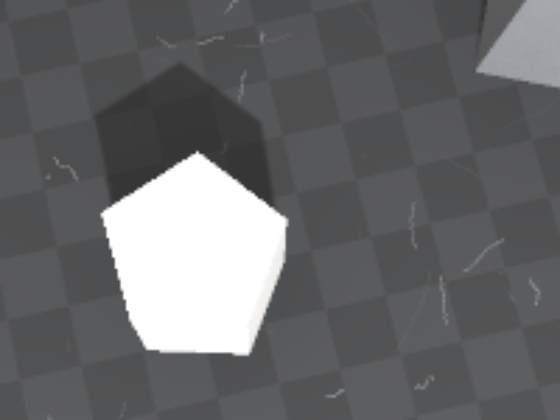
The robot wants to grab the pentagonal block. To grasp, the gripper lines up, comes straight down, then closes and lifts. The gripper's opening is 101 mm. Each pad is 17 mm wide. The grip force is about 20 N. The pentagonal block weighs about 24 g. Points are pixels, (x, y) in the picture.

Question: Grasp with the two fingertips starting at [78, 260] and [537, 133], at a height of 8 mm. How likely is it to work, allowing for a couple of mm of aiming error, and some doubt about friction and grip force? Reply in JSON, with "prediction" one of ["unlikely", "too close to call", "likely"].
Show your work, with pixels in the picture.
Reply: Way in: clear.
The fingers overlap it by 25 mm from their tips.
Width at the pads: 29 mm
Once gripped, the pads press on it about 20° from head-on.
Weight: about 24 g
Center of mass: [197, 265], 10 mm horizontally from the middle of where it's gripped
The pads can hold that.
Answer: {"prediction": "likely"}
